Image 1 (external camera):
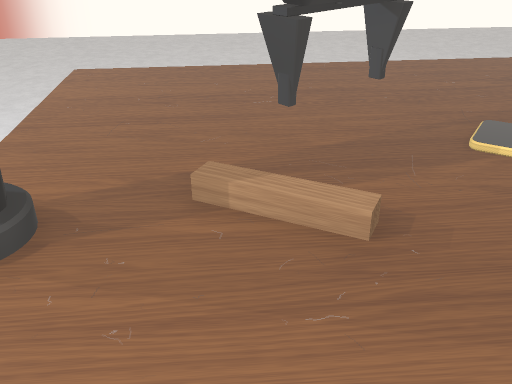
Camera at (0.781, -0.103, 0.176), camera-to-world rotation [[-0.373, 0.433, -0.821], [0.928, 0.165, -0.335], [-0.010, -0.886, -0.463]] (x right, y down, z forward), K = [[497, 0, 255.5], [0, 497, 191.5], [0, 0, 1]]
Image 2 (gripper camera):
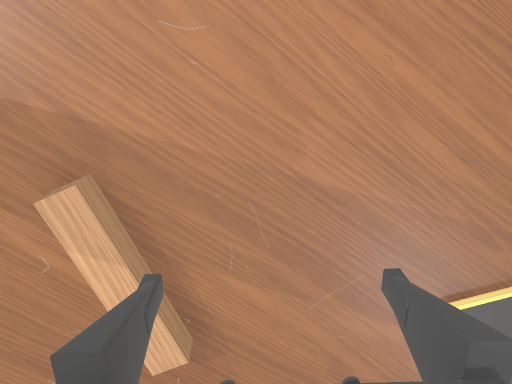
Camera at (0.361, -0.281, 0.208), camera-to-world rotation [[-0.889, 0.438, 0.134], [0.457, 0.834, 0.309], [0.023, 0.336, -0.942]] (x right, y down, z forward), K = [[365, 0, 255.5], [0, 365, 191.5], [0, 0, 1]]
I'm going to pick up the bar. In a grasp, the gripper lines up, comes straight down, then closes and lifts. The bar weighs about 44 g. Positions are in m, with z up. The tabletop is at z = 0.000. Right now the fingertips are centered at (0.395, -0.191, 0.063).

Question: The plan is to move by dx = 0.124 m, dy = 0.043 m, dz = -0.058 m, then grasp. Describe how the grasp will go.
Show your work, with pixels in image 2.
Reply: Open fingertips: (61, 355) and (207, 351)
Their height above the table: 0.005 m
Way in: clear.
The fingers overlap it by 0.016 m from their tips.
Width at the pads: 0.027 m
Once gripped, the pads press on it about 5° from head-on.
Weight: about 44 g
Center of mass: (123, 280), 0.065 m horizontally from the middle of where it's gripped
The pads can hold that.
Answer: It's held firmly, and lifts cleanly.

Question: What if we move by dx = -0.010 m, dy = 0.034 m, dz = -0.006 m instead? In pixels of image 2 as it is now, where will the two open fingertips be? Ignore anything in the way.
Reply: (218, 320) and (419, 315)

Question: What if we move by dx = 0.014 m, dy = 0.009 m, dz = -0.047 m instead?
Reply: (167, 259) and (337, 255)
